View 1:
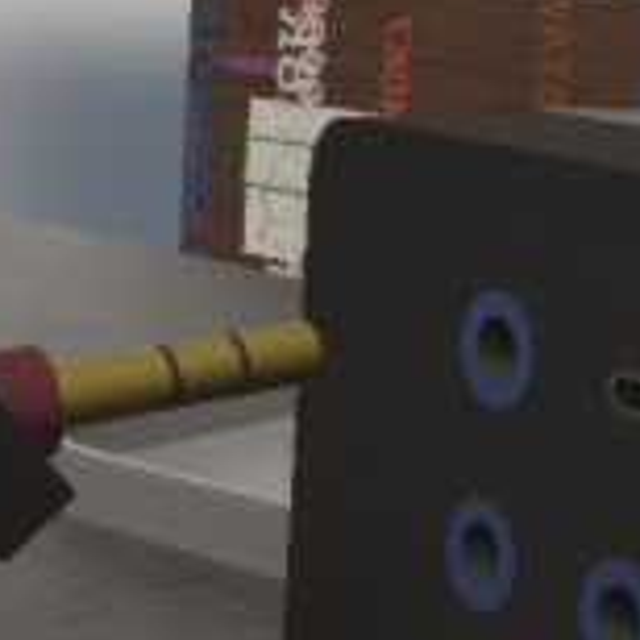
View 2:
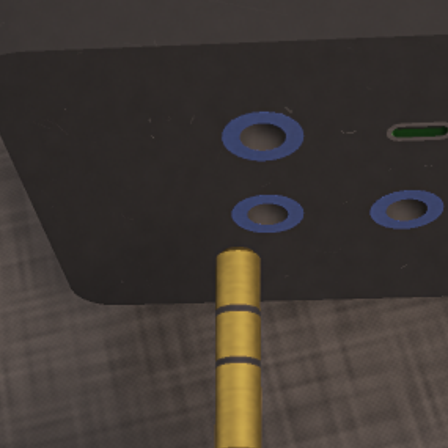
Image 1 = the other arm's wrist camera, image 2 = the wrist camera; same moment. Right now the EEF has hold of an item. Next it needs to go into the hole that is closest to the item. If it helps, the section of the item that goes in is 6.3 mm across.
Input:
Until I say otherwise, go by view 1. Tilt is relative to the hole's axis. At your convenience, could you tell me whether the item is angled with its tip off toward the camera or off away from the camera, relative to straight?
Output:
Toward
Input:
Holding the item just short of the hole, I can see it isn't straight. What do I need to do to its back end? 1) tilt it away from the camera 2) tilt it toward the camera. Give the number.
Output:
2
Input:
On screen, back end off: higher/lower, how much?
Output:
Lower, 6°
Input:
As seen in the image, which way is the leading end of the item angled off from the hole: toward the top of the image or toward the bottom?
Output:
top
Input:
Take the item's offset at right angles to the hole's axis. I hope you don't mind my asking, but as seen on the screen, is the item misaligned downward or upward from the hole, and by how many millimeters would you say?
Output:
Upward, 1 mm
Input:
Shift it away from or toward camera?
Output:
Toward
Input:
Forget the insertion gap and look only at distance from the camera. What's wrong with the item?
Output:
Too far from the camera.
